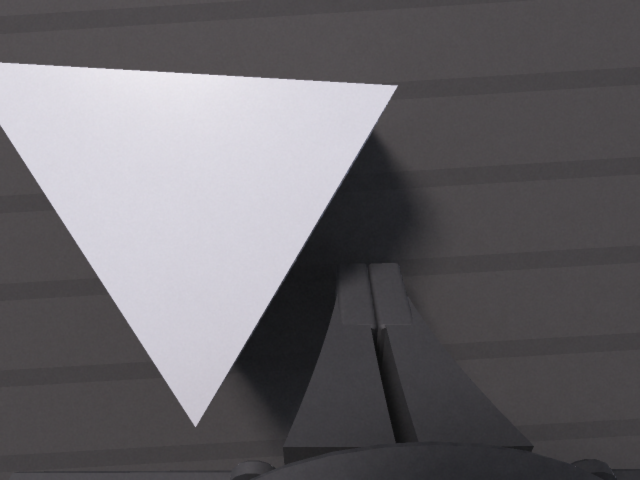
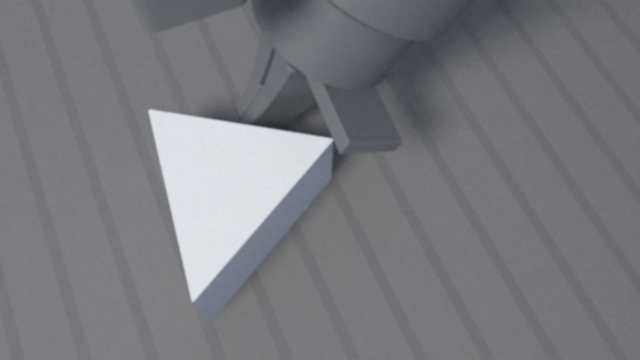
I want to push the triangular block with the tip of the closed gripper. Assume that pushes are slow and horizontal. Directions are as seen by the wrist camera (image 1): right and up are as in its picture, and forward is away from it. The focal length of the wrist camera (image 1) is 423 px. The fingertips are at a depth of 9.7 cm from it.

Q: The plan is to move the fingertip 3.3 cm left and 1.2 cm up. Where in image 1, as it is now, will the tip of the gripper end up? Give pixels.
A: [220, 242]

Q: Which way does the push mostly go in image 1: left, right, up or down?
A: left

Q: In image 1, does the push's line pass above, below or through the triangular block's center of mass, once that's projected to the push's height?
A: Below it

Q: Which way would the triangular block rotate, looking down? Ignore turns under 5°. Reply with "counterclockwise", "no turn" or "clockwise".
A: clockwise

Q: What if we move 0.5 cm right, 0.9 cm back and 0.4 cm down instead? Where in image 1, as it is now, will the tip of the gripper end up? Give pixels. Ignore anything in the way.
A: [392, 323]
